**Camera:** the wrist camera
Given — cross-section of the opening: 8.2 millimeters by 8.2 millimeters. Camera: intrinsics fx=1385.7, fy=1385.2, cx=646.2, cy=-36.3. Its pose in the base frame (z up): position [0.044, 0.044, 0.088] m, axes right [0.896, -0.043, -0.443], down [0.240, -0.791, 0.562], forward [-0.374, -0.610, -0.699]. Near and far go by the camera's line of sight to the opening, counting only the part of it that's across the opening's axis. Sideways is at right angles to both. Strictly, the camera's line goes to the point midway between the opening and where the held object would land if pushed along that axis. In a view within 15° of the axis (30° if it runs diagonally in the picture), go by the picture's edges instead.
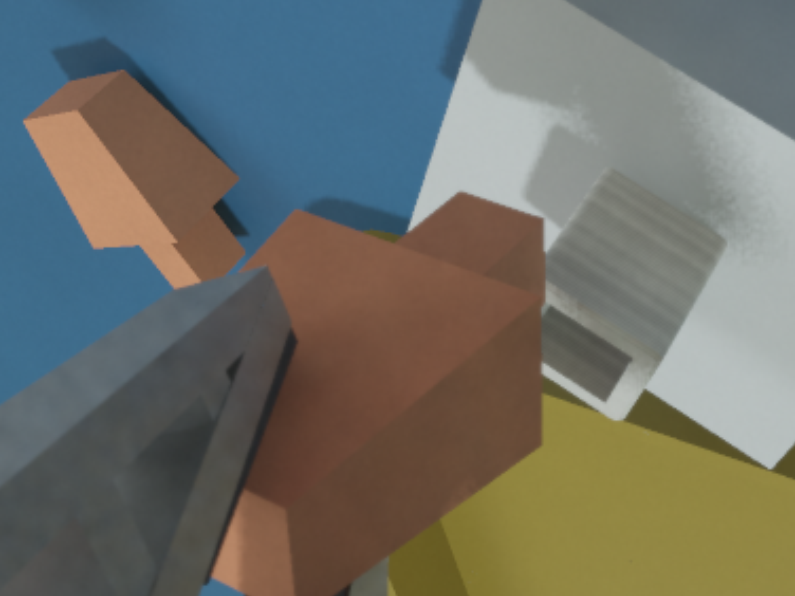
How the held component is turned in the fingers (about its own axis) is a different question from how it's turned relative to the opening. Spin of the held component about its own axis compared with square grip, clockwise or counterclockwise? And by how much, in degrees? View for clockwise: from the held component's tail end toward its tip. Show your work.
Across its tip, its midline runs from (463, 231) to (547, 260)
Square in the fingers, that would run from (465, 243) to (545, 247)
So it's rolled about 16° clockwise
Answer: 16 degrees clockwise
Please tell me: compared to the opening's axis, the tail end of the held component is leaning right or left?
left
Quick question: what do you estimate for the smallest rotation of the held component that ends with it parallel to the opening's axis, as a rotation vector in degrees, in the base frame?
[15, 2, 0]
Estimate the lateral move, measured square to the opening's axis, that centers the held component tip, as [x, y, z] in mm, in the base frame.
[4.4, -12.2, 0.0]
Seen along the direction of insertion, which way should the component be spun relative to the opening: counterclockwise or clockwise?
It should be spun clockwise.
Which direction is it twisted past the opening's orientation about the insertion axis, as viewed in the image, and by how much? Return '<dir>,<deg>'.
counterclockwise,25
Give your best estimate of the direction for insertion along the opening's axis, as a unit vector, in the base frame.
[0.00, 0.00, -1.00]
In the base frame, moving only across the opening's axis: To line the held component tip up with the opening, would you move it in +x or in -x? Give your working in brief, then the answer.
Move right ≈ 9.2 mm, along [0.90, -0.43, 0.00]
Move away from the camera ≈ 9.1 mm, along [-0.43, -0.90, 0.00]
x: 9.2 × 0.9 + 9.1 × -0.43 = 4.4 mm
Answer: +x
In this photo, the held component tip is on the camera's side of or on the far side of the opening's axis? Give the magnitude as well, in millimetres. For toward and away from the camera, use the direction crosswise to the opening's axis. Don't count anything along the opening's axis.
9.1 mm to the camera's side
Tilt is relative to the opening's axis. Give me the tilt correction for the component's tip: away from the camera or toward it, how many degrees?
Toward the camera, 12°
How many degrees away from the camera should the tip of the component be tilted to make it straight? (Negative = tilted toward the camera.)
-12°
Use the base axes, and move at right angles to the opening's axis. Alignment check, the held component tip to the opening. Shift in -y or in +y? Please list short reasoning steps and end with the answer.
Move right ≈ 9.2 mm, along [0.90, -0.43, 0.00]
Move away from the camera ≈ 9.1 mm, along [-0.43, -0.90, 0.00]
y: 9.2 × -0.43 + 9.1 × -0.9 = -12.1 mm
Answer: -y
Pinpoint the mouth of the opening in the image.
(575, 353)
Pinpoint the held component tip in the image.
(504, 245)
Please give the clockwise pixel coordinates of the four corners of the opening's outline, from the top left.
(544, 300), (633, 358), (605, 403), (521, 348)
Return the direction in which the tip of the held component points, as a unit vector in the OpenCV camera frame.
[0.47, -0.33, 0.82]
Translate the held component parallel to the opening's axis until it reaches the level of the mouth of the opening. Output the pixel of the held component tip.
(513, 233)
